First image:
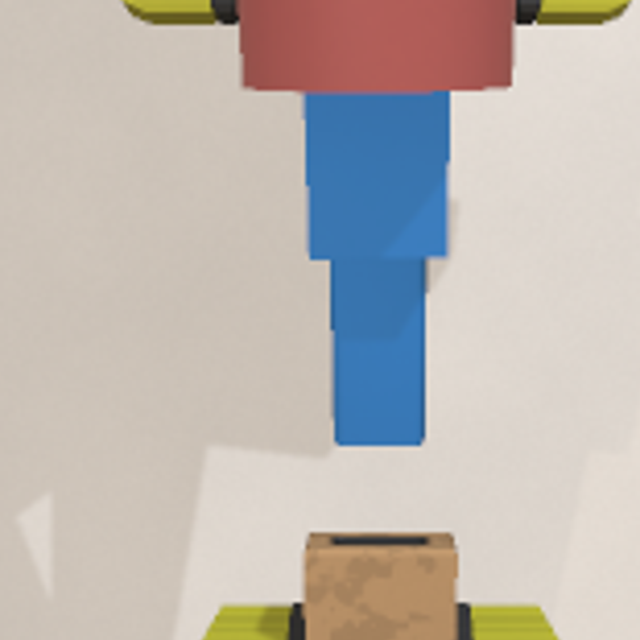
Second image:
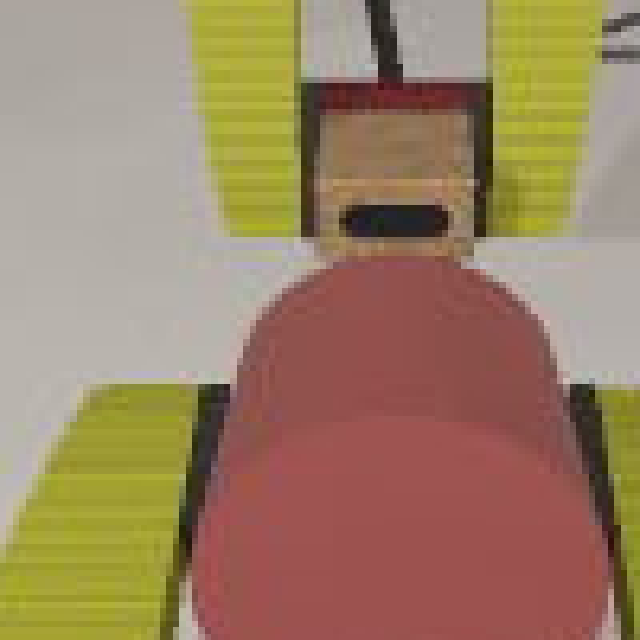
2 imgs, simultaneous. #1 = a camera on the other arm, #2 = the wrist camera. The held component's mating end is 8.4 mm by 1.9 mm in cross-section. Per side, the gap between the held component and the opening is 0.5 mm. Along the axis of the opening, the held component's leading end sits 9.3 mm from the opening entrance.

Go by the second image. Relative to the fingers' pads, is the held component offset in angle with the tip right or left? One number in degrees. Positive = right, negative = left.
0
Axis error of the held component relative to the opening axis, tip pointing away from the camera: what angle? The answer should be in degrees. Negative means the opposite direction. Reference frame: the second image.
9
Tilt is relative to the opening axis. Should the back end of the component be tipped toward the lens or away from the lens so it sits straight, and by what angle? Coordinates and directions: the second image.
Away from the lens, 9°
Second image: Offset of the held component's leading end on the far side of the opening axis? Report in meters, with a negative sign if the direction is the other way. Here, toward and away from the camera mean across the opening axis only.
0.0000
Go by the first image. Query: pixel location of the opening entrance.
[380, 540]
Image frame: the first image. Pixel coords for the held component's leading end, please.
[379, 443]
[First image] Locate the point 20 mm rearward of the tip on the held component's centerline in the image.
[378, 220]
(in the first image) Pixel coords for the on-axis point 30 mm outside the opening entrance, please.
[380, 209]
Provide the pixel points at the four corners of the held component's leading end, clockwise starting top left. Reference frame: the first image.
[337, 440], [421, 440], [421, 446], [336, 446]
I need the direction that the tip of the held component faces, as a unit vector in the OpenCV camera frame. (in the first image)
[0.00, 0.90, 0.43]
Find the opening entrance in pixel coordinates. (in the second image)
[395, 221]
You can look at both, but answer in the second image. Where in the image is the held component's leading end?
[396, 265]
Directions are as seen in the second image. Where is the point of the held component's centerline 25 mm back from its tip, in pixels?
[397, 359]
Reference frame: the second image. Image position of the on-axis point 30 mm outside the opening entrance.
[394, 381]
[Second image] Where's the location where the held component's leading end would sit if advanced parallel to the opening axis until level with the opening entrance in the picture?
[396, 222]
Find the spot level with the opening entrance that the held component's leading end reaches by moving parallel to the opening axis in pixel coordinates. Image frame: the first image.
[379, 540]
